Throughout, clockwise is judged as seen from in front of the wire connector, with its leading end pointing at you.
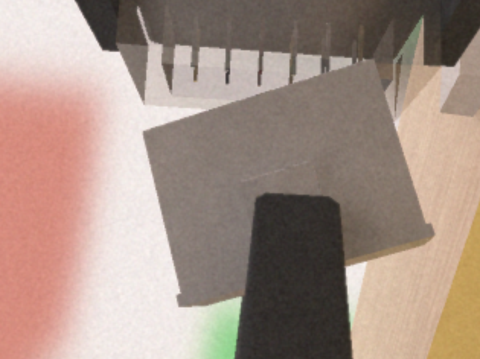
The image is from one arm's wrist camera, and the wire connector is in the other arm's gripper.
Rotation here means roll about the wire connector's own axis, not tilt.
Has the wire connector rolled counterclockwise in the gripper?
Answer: no
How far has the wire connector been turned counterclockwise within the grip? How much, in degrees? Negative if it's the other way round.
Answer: -12
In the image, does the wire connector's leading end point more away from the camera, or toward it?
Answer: away
